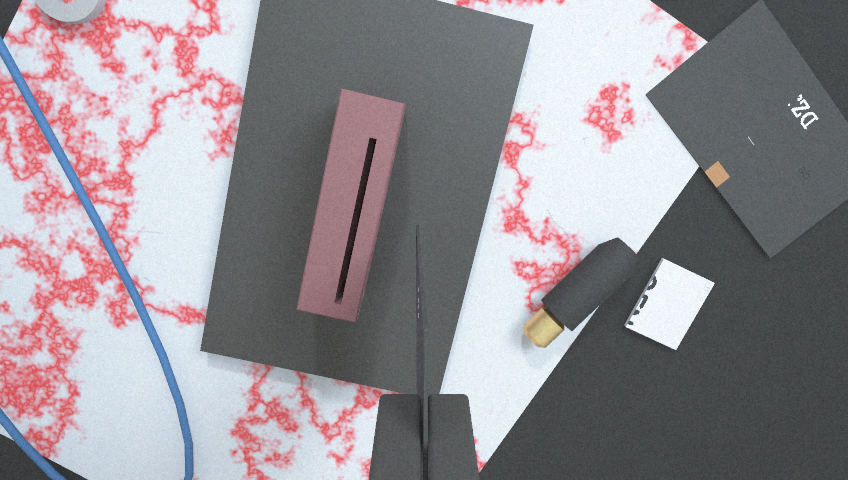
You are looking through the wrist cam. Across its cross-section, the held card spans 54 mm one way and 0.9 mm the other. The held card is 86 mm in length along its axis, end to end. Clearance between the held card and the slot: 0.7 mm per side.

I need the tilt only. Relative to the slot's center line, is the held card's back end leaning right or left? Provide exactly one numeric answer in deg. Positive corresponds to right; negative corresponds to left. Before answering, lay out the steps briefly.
Tip at [417, 304]
50 mm back along its center line: [421, 374]
If it were straight, that would be at [419, 365]
The difference has a component of 2.1 px right
At about 4.03 px/mm, that's 2.1 / 4.03 = 0.5 mm
Its back end leans asin(0.5 / 50) = 1° that way, so its tip points left
Answer: 1

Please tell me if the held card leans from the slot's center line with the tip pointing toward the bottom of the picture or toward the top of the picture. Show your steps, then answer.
Tip at [417, 304]
50 mm back along its center line: [421, 374]
If it were straight, that would be at [419, 365]
The difference has a component of 9.1 px toward the bottom of the picture
At about 3.78 px/mm, that's 9.1 / 3.78 = 2.4 mm
Its back end leans asin(2.4 / 50) = 3° that way, so its tip points toward the top of the picture
Answer: Up

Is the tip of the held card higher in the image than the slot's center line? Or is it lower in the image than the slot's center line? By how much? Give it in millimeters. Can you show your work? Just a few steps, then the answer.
Tip at [417, 304], slot at [354, 223]
Gap along the axis ≈ 1.4 mm
Pushed straight in, it lands at [417, 303]
Its miss has a component of 80.5 px toward the bottom of the picture
Scale that way ≈ 2.98 px/mm
Offset = 80.5 / 2.98 = 27.0 mm
Answer: Lower, 27.0 mm

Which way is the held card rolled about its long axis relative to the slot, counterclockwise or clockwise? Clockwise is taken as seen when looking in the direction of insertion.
Counterclockwise

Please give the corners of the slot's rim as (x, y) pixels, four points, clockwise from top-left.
[369, 137], [376, 139], [341, 304], [334, 302]

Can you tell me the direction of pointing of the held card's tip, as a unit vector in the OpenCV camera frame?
[-0.03, -0.24, 0.97]

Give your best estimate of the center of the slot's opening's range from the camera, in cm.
19.6 cm

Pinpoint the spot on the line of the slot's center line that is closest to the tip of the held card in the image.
[354, 224]
